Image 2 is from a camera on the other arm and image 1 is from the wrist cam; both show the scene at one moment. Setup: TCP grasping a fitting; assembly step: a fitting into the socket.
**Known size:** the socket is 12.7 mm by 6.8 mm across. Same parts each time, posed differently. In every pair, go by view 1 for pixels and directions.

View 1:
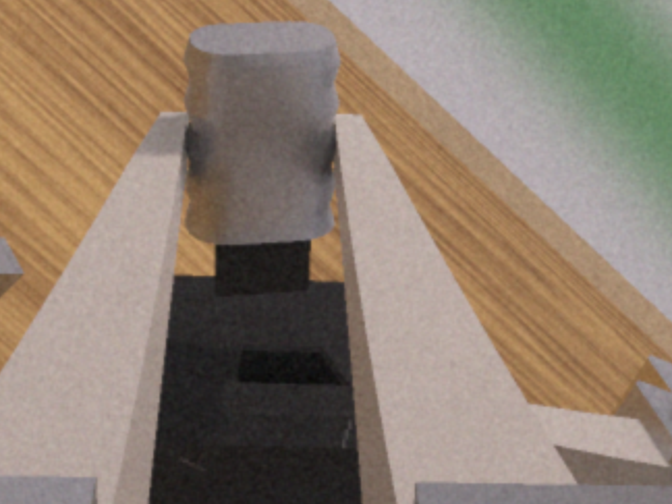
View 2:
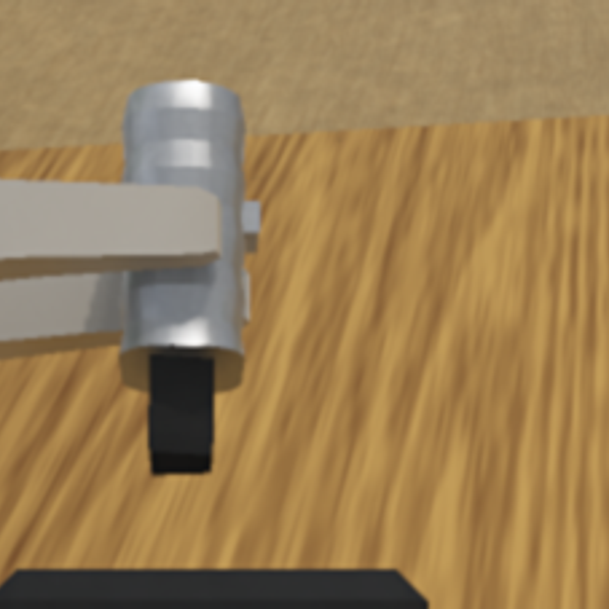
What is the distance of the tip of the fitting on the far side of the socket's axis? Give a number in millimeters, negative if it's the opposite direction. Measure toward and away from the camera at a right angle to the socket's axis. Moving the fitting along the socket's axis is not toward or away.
1.7
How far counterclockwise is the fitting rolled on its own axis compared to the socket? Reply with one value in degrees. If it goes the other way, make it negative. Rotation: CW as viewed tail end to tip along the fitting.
1
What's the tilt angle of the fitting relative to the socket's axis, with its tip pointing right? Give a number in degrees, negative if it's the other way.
7
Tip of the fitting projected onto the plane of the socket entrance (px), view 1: [248, 349]

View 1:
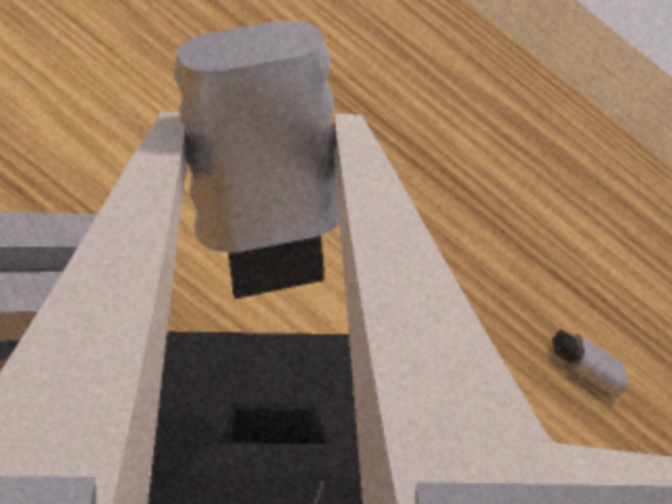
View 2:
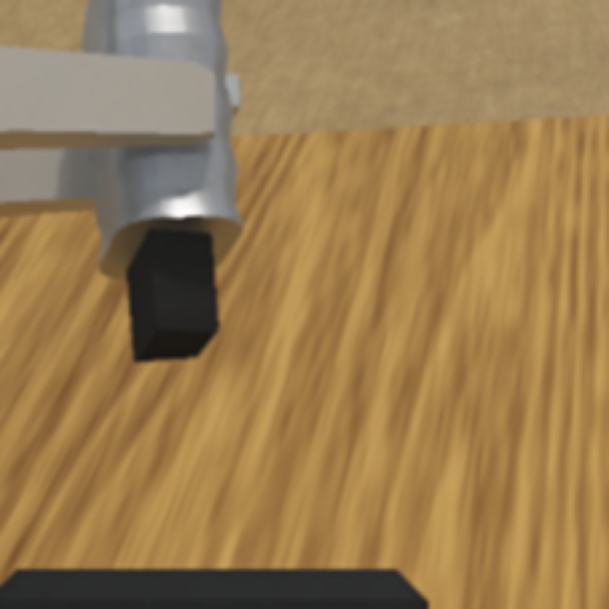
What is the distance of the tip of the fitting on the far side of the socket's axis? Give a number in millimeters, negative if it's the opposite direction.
2.5
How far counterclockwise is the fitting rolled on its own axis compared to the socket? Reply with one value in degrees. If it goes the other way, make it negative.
13
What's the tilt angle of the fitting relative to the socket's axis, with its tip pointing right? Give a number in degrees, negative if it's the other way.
6
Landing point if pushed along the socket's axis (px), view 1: [271, 410]

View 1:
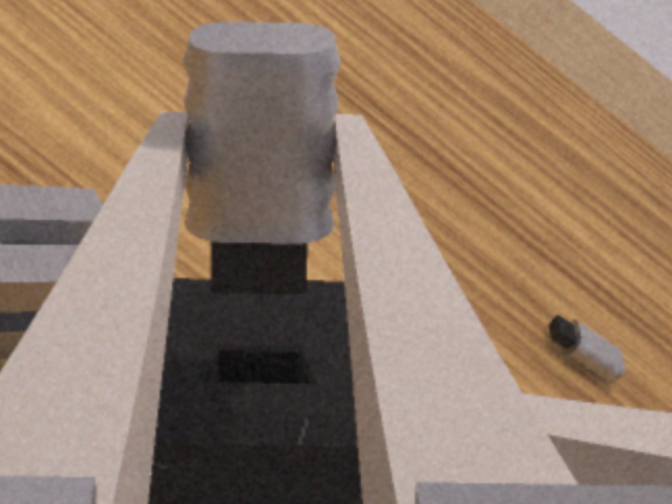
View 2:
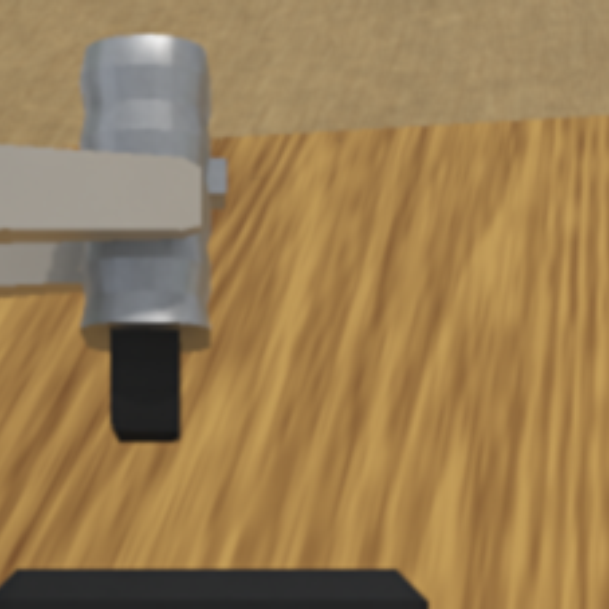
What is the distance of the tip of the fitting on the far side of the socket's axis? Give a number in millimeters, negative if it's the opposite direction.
0.0
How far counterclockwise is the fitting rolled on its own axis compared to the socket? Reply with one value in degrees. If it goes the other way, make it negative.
0
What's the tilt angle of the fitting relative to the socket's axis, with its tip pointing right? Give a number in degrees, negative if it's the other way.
0
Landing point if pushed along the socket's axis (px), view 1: [257, 363]

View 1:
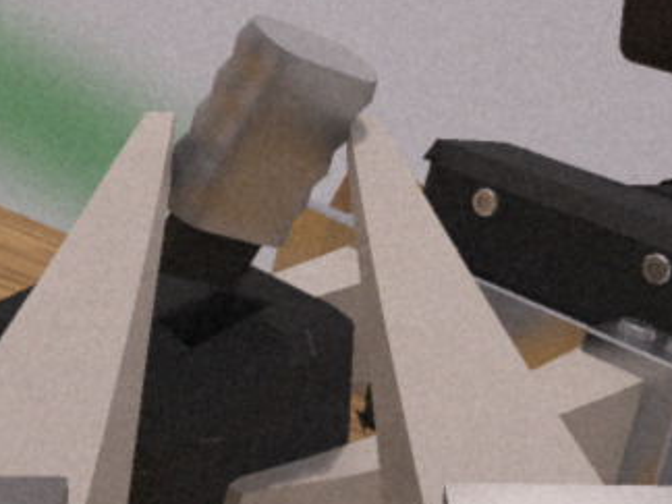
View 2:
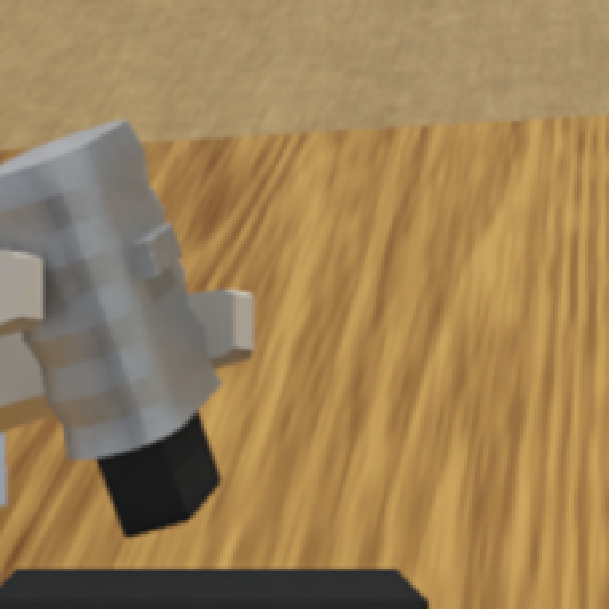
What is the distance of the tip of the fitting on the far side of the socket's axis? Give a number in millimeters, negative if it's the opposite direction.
1.1
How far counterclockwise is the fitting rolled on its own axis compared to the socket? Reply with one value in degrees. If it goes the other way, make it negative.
-23
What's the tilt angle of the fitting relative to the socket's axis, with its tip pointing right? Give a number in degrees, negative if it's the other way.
-28
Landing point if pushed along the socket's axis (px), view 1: [188, 308]

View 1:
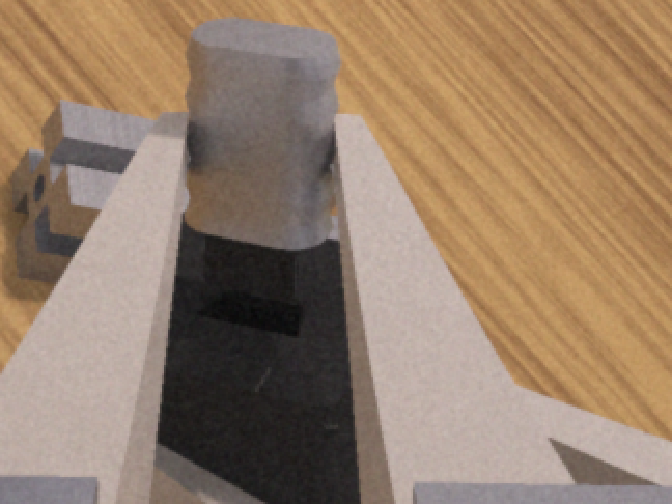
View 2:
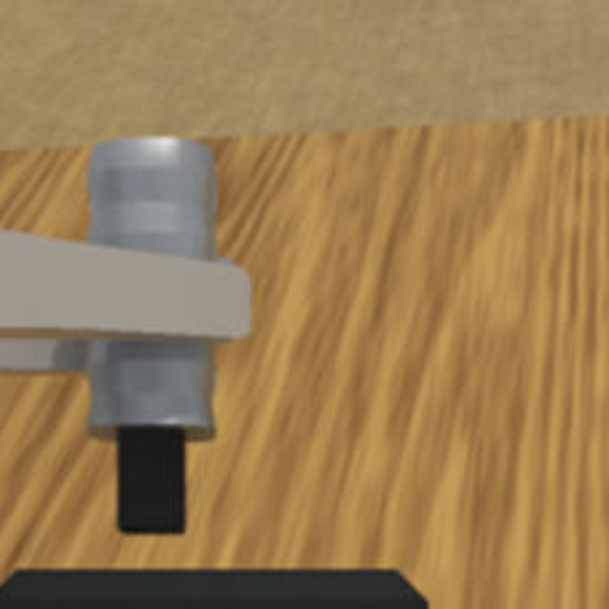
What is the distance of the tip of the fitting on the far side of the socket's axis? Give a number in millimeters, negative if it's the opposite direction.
0.4
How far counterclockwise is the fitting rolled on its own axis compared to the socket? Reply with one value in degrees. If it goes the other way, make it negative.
0
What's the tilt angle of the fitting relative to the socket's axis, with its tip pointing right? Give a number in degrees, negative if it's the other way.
0
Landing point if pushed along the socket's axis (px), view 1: [256, 306]

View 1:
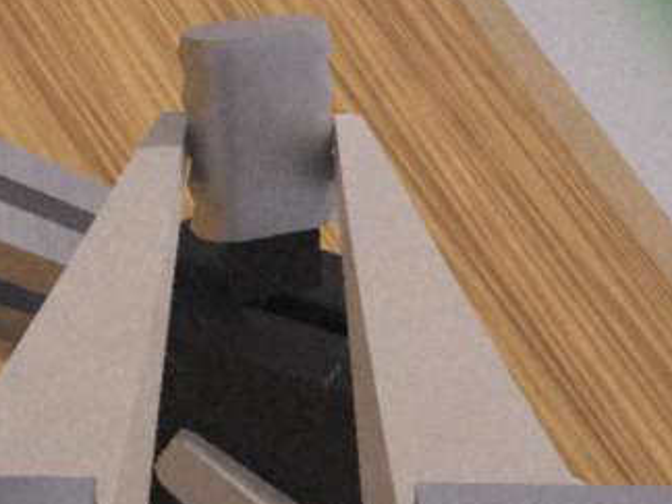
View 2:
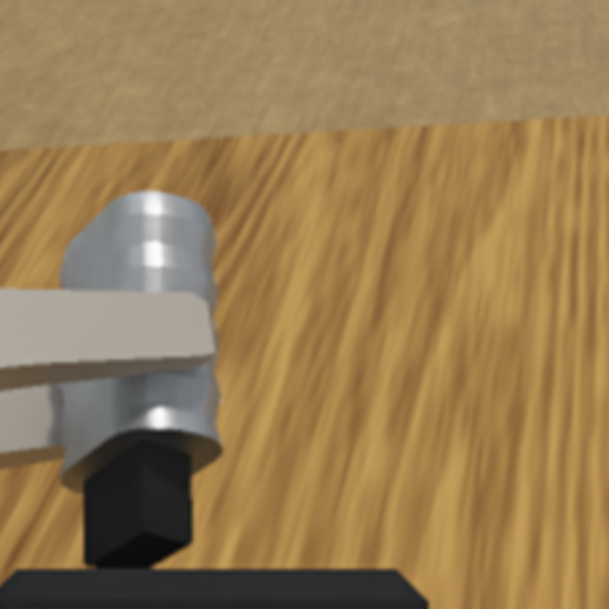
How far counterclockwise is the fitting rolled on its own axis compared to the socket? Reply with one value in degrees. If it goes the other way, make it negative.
31
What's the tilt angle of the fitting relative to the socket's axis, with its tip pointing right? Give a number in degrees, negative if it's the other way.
17
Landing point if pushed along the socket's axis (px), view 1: [266, 299]
